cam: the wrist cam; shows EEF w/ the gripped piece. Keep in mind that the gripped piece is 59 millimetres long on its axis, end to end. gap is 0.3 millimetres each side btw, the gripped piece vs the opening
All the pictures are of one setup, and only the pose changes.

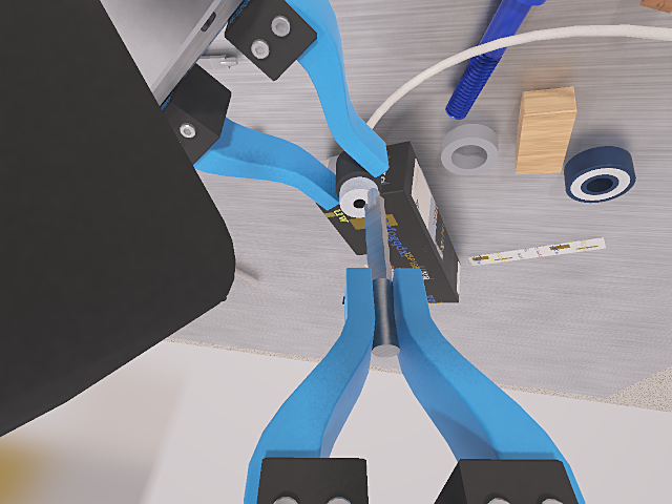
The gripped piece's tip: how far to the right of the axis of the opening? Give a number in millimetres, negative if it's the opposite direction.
5
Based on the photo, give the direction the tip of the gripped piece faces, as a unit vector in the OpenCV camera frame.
[0.01, -0.78, 0.63]

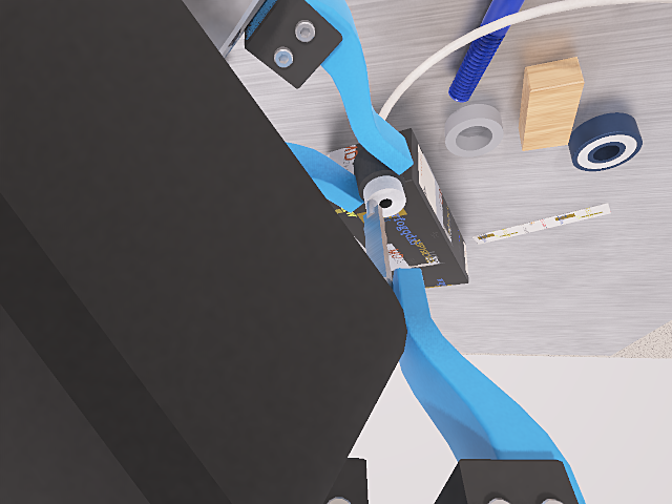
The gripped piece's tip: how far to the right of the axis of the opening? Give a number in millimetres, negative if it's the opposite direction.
-5
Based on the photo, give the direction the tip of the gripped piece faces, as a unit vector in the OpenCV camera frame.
[0.00, -0.69, 0.72]

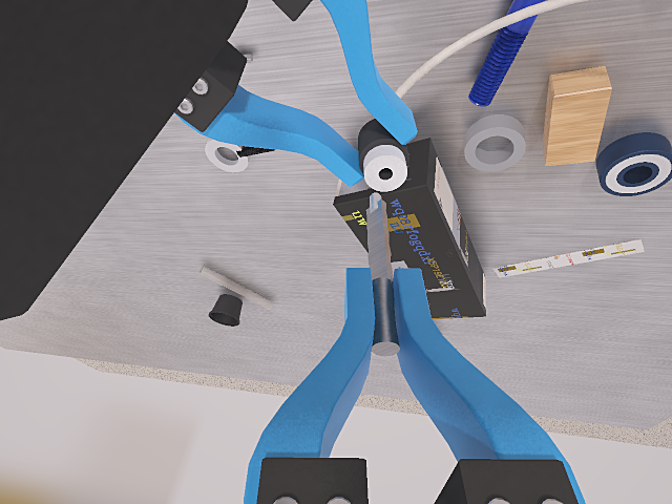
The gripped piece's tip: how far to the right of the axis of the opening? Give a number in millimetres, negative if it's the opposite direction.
-4
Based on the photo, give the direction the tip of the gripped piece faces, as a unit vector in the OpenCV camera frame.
[0.02, -0.74, 0.67]

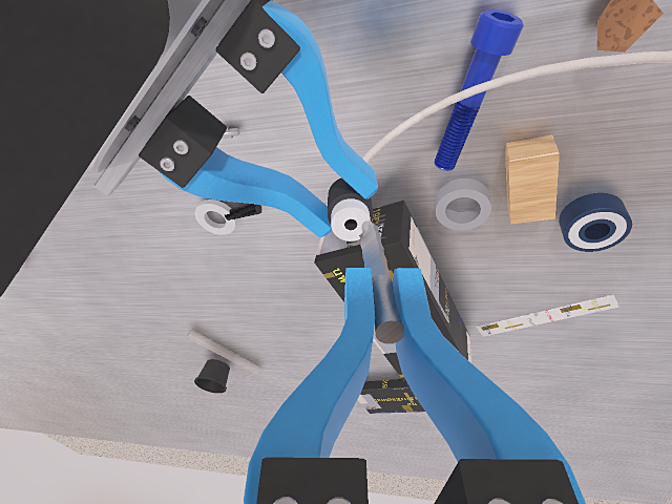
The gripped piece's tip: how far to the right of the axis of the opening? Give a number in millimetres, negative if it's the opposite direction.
6
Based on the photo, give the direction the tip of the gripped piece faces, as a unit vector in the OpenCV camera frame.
[-0.02, -0.50, 0.86]

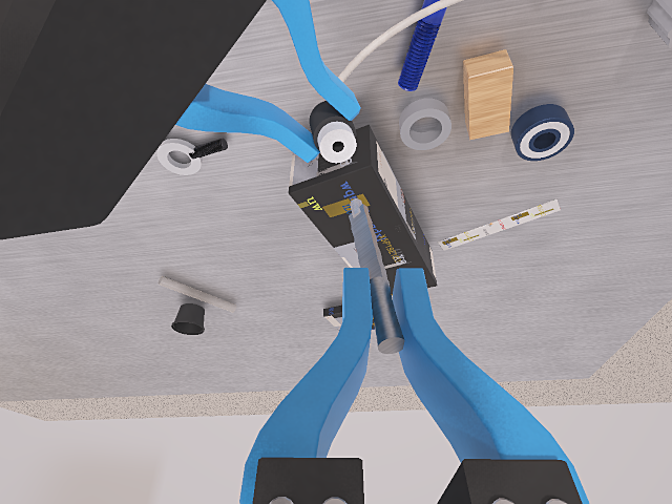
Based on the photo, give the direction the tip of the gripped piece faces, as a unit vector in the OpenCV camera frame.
[-0.11, -0.69, 0.71]

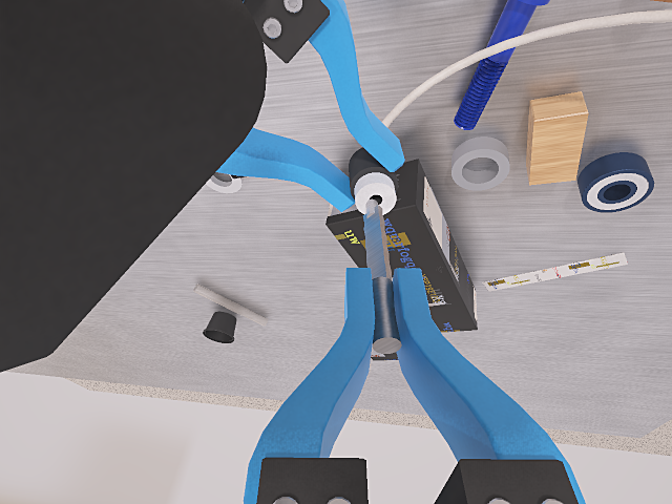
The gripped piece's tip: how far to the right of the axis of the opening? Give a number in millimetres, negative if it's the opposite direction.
-1
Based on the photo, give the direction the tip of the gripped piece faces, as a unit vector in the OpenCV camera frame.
[0.00, -0.69, 0.72]

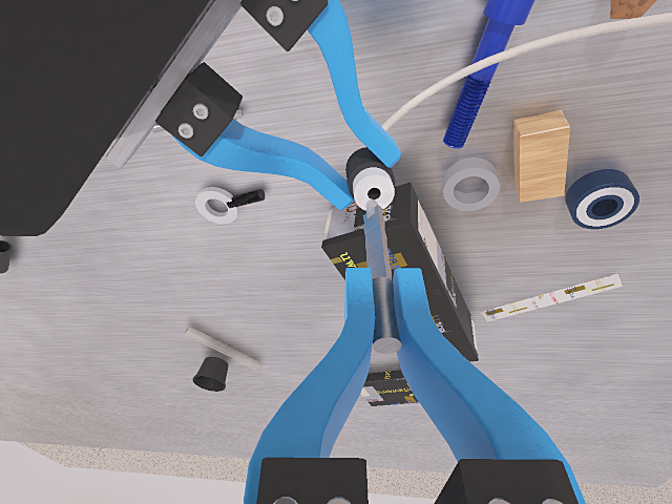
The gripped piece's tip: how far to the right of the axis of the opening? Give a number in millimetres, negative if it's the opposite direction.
-2
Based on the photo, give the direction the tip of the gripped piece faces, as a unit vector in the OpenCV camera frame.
[0.00, -0.69, 0.72]
